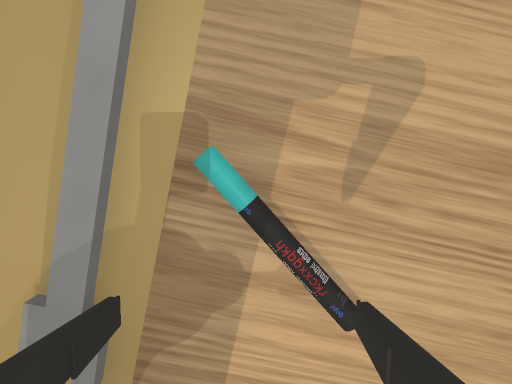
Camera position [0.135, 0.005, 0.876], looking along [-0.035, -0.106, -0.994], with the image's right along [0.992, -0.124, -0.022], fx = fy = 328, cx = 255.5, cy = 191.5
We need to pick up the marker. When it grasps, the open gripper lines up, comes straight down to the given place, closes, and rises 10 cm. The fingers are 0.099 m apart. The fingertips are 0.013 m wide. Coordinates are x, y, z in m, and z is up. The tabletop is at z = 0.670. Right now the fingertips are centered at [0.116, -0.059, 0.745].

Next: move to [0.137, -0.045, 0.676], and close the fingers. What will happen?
It's held firmly, and lifts cleanly.

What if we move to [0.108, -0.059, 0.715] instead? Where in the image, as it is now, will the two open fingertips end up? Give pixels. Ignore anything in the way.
[129, 285] and [322, 289]

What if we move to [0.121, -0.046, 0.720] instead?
[148, 260] and [349, 264]

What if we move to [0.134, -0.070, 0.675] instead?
[198, 272] and [354, 275]

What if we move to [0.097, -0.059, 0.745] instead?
[75, 315] and [308, 319]
